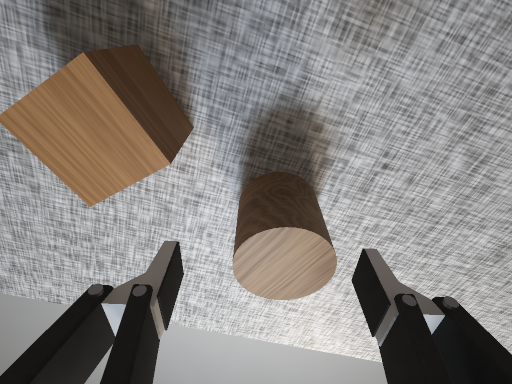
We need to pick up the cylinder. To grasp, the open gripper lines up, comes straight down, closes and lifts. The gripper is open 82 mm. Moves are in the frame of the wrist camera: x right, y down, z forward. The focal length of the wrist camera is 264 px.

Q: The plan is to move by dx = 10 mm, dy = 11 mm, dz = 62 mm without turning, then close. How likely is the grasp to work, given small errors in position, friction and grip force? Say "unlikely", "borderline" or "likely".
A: likely

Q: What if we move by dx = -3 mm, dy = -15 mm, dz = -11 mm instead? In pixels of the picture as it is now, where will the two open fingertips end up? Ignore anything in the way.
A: [167, 228] and [359, 236]

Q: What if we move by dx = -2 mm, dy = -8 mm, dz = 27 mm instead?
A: [192, 232] and [335, 238]

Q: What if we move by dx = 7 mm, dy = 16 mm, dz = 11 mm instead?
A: [201, 284] and [361, 290]

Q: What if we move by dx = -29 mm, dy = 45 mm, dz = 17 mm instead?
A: [135, 335] and [289, 340]

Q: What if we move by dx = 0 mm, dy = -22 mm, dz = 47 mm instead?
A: [202, 205] and [328, 210]

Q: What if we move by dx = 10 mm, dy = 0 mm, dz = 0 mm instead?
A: [202, 258] and [377, 264]

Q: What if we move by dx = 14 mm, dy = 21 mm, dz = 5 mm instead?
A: [213, 298] and [381, 304]
